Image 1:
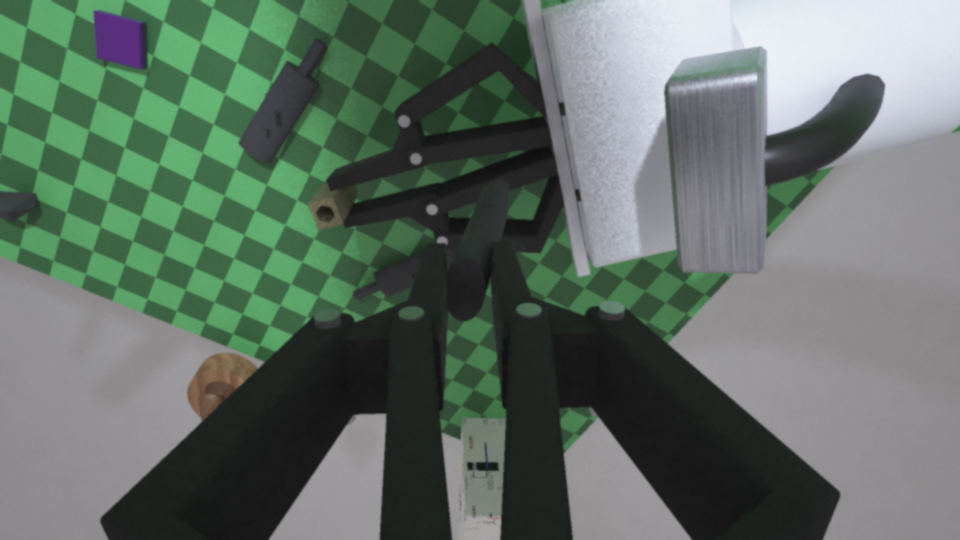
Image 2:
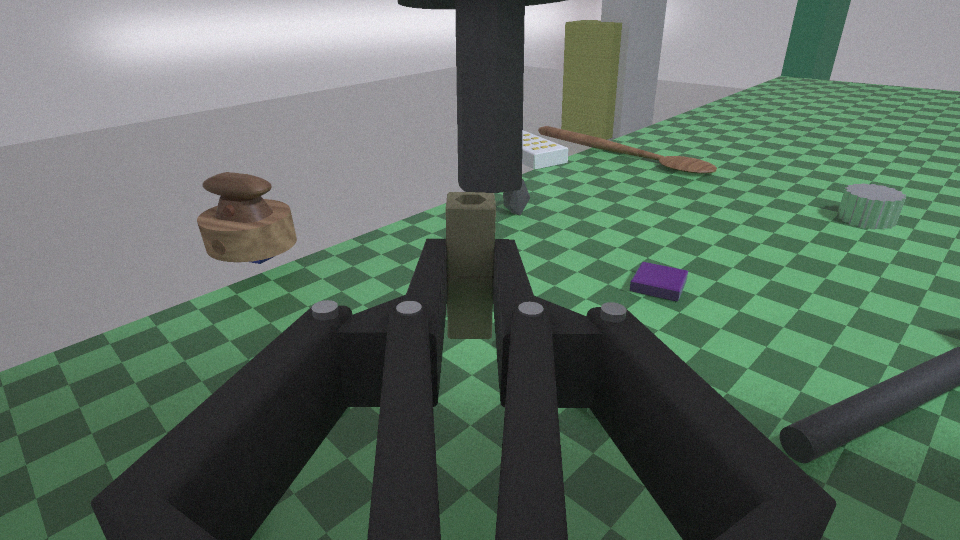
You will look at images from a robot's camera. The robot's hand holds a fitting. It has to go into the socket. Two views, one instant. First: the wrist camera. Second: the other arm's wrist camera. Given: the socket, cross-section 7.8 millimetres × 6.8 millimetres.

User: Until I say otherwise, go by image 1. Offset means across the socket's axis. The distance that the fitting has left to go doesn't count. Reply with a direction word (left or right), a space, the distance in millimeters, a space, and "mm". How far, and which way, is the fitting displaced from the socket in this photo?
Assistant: right 58.5 mm

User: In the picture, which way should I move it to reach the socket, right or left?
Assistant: left

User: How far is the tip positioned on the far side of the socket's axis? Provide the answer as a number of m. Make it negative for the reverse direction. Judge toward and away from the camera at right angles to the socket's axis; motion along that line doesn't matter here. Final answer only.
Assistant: -0.0402

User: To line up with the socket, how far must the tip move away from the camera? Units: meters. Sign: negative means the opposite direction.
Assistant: 0.0402

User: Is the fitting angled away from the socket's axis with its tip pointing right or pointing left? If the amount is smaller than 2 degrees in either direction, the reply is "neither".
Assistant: right

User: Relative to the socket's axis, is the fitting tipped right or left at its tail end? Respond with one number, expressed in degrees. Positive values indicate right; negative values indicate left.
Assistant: -9

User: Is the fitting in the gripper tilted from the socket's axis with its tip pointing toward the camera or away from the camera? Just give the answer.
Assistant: toward

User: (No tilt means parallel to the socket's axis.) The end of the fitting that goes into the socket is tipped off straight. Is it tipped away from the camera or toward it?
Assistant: toward

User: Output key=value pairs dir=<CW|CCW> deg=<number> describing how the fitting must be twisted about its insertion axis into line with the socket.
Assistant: dir=CCW deg=21

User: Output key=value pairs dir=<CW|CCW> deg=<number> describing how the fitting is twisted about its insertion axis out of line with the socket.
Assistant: dir=CW deg=21
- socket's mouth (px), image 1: (325, 214)
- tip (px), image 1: (500, 187)
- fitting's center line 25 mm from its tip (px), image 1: (489, 217)
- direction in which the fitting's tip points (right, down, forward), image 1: [0.16, -0.50, 0.85]
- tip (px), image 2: (489, 188)
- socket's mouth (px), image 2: (470, 199)
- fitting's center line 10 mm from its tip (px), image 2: (489, 83)
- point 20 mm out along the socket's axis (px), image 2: (471, 115)
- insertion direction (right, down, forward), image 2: [-0.02, 0.88, 0.48]
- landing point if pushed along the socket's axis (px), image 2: (483, 402)
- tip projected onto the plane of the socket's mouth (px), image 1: (495, 164)

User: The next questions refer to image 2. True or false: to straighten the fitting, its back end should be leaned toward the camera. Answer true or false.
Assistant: true

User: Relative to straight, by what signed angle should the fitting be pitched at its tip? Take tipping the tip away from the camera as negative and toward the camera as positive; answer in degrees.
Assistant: -11°

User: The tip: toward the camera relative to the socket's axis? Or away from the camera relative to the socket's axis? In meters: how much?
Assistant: 0.0710 m toward

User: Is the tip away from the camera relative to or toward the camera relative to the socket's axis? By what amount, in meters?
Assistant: 0.0710 m toward
